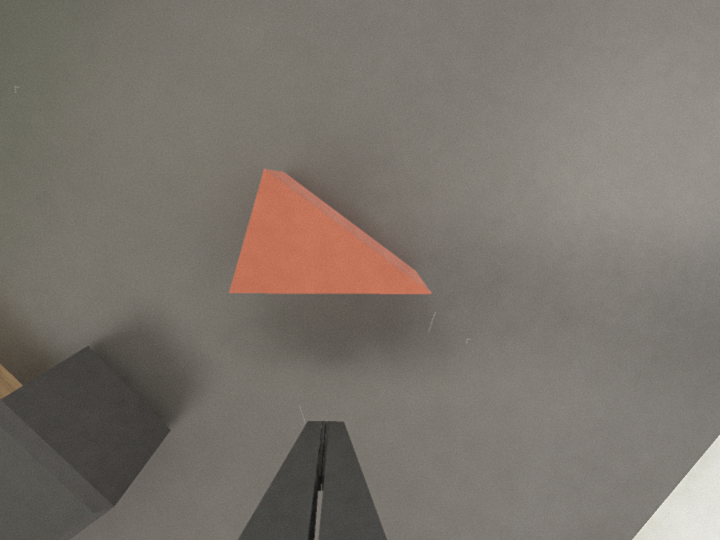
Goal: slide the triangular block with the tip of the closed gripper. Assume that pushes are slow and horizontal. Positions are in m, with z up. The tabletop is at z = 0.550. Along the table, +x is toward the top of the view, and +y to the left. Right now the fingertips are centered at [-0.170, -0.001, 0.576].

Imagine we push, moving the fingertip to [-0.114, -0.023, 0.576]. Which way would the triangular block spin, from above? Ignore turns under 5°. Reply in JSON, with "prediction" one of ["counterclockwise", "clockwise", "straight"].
{"prediction": "counterclockwise"}
